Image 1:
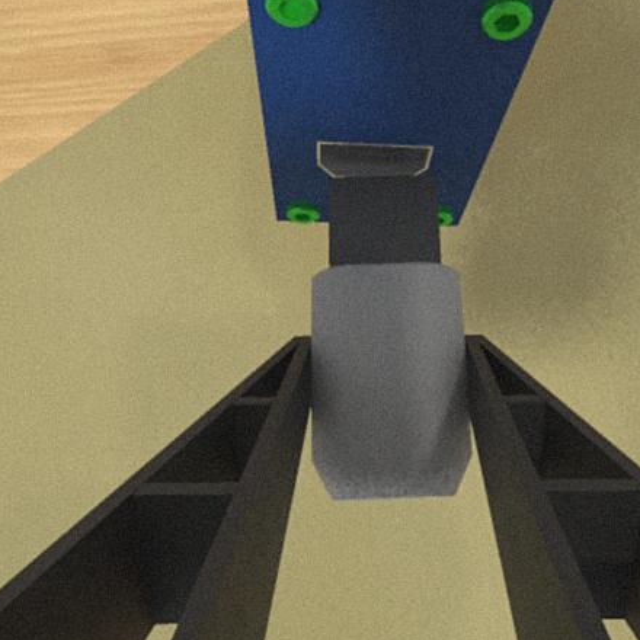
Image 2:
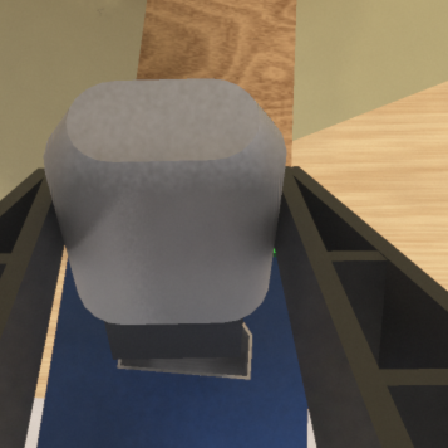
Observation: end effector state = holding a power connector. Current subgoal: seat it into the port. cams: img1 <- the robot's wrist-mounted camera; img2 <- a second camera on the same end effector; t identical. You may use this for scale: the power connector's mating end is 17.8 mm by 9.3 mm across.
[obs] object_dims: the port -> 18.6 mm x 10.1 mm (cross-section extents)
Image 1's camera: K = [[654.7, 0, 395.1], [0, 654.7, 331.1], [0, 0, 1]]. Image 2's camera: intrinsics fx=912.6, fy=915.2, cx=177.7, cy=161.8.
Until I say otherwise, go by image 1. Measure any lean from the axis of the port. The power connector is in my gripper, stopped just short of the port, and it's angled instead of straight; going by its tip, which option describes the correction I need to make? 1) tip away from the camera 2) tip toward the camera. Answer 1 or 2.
1

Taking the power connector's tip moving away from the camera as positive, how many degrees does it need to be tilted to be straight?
2°

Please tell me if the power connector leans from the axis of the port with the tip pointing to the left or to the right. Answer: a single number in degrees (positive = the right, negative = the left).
-1

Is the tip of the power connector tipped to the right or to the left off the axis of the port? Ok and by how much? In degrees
1 degree left

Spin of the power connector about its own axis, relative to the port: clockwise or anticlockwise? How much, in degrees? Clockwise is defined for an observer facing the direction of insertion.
6 degrees anticlockwise

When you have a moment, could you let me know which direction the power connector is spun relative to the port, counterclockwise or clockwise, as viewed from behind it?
Counterclockwise

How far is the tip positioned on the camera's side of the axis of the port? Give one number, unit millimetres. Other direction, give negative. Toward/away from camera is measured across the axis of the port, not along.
0.4
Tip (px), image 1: (382, 188)
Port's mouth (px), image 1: (373, 162)
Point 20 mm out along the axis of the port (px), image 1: (375, 267)
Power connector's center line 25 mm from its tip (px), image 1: (387, 329)
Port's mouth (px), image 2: (186, 337)
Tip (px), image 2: (176, 327)
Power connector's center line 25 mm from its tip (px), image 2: (170, 247)
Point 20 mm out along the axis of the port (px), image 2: (186, 285)
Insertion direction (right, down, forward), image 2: [0.01, 0.50, 0.86]
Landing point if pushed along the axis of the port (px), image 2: (176, 340)
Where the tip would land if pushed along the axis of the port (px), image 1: (382, 160)
